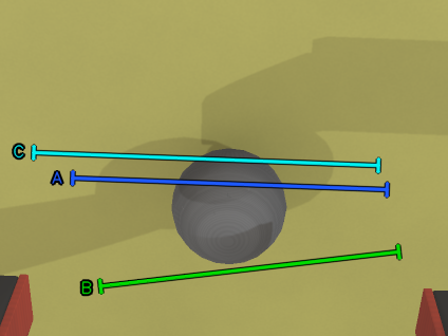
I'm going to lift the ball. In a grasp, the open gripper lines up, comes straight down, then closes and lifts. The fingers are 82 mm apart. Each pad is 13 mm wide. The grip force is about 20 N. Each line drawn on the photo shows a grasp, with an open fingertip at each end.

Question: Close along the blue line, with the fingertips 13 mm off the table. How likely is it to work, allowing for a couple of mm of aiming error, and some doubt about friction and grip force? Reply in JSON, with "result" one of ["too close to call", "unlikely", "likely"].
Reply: {"result": "likely"}
